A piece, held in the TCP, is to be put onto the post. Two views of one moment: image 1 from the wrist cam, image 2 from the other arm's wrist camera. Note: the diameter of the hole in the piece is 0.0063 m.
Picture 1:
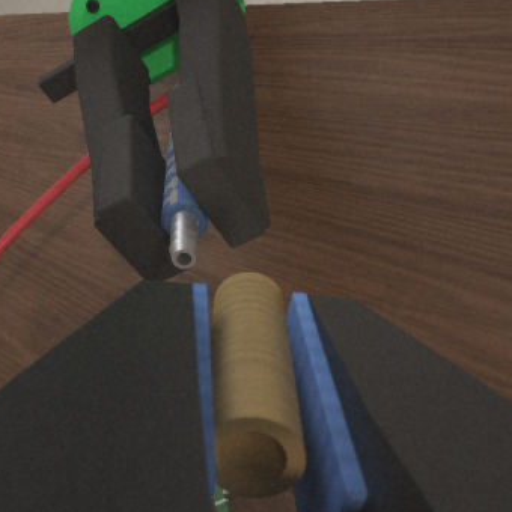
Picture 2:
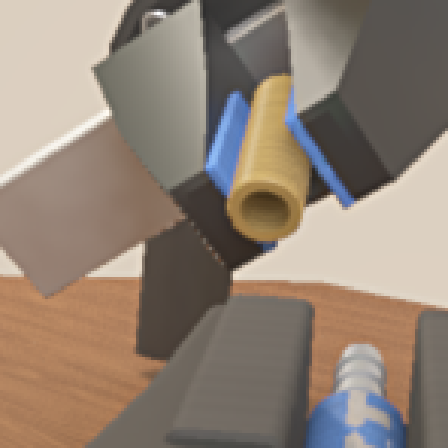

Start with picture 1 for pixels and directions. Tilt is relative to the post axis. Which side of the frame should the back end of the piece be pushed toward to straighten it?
Right
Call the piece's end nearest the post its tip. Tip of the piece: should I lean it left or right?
Left.
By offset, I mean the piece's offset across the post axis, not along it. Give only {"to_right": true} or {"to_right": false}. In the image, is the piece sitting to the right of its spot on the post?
{"to_right": true}
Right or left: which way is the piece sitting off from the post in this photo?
right
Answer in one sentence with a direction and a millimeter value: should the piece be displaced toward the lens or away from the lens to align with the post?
It should be displaced 10.6 mm away from the lens.
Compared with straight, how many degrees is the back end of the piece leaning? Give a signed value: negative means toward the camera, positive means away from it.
-9°
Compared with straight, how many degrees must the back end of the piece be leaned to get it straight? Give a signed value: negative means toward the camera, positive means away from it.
+9°
